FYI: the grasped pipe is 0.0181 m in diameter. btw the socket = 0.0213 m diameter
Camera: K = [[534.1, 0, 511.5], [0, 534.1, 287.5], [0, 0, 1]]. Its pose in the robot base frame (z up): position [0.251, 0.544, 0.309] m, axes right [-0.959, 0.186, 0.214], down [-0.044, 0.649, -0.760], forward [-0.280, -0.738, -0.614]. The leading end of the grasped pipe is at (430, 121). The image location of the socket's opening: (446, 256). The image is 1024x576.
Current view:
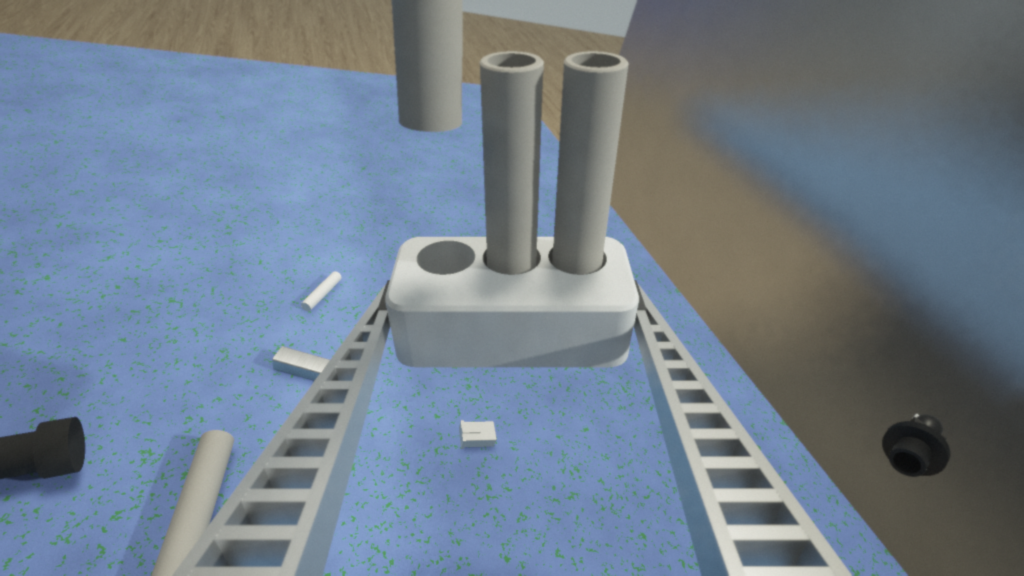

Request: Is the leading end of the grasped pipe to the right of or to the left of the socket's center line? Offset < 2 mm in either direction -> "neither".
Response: neither
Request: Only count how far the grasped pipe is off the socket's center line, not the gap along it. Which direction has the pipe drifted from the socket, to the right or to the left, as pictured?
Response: It has drifted to the left.
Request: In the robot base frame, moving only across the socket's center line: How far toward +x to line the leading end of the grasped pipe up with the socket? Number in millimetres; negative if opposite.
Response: -1.0
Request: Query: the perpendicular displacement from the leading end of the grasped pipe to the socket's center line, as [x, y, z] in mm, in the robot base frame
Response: [-1.0, -6.6, -0.1]
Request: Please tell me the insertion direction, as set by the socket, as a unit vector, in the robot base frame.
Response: [-0.21, 0.04, -0.98]
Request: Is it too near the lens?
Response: Yes
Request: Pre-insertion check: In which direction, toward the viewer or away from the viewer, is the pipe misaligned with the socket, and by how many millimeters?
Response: Toward the viewer, 6.6 mm
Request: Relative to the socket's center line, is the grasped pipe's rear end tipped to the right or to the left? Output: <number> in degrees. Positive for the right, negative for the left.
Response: 4
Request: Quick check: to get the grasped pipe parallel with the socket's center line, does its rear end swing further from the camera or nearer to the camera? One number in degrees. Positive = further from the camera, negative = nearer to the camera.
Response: -4
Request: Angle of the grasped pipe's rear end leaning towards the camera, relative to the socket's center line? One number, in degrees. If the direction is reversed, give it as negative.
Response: -4
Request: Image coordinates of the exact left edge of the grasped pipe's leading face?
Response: (398, 121)
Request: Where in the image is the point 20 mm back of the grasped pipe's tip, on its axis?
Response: (428, 47)
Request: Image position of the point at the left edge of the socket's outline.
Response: (416, 259)
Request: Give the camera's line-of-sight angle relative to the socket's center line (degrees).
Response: 55°
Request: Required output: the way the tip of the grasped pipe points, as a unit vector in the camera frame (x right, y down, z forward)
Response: [-0.06, 0.83, 0.56]
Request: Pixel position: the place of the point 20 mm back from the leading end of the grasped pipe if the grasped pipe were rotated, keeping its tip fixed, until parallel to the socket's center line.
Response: (423, 48)
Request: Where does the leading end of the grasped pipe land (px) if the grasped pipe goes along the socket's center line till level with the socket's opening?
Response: (444, 268)
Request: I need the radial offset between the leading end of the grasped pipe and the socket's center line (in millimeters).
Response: 6.7 mm
